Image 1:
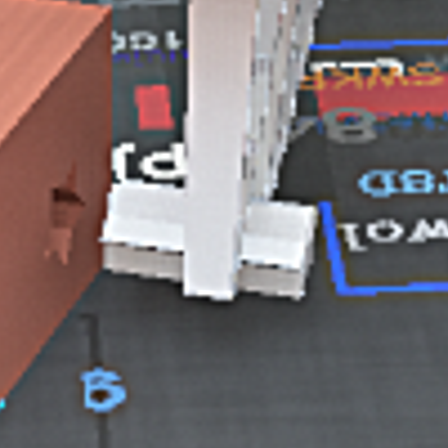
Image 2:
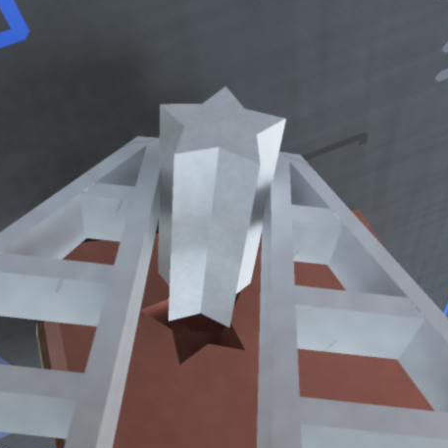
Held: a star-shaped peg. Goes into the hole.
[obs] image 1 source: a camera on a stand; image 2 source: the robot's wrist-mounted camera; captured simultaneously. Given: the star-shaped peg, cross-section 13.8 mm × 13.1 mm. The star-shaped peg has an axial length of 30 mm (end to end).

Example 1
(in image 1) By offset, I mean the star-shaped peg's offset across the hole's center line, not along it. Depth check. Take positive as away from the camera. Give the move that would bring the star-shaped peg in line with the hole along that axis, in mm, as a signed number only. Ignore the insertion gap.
-0.7

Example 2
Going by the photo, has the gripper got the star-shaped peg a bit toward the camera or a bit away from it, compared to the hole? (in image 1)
A bit away from the camera, 0.7 mm.

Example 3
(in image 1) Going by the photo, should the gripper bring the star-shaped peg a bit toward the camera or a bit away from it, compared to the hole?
A bit toward the camera, 0.7 mm.

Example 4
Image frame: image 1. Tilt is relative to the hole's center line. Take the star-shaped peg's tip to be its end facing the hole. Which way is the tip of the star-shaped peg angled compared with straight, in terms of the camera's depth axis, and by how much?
Toward the camera, 9°

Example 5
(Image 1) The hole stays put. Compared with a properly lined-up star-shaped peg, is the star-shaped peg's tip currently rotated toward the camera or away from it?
The tip is rotated 9° toward the camera.
